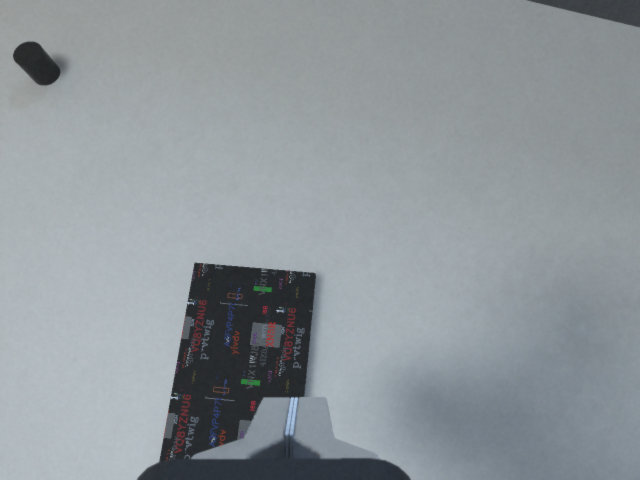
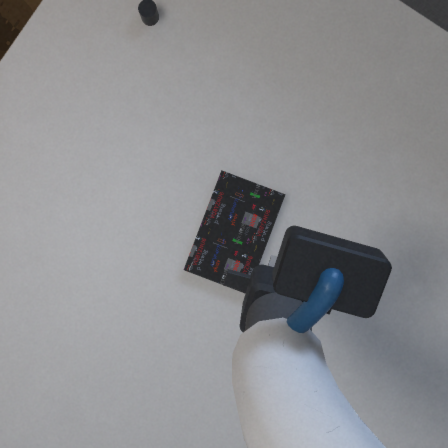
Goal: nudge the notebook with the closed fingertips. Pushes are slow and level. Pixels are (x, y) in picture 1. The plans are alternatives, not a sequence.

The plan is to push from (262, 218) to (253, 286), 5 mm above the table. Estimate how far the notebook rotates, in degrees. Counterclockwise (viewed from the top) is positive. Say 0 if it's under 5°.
0

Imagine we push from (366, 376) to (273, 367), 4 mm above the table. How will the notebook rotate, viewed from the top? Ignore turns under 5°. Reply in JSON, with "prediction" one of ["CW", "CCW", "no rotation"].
{"prediction": "no rotation"}

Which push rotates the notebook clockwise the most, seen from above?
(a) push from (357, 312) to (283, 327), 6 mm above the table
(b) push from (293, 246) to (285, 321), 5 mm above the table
(b)
